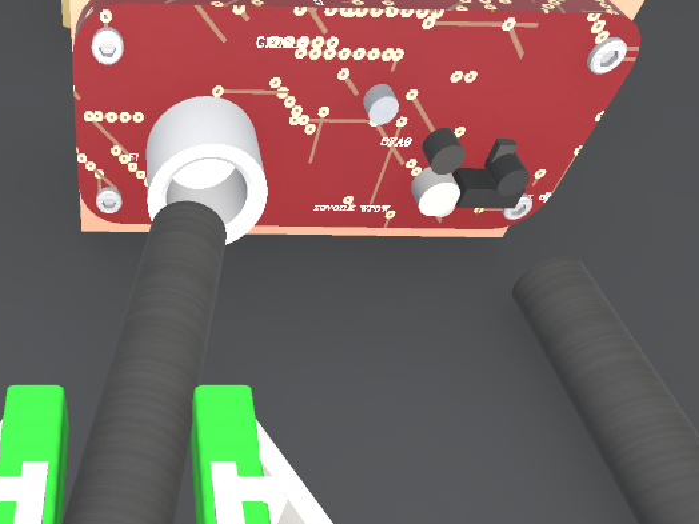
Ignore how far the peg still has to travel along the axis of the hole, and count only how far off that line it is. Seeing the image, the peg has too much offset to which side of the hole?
The left

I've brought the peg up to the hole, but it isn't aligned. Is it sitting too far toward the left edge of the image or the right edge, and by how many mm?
The left edge, 3 mm

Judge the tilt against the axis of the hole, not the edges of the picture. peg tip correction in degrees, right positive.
-12

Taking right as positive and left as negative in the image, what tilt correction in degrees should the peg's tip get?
-12°
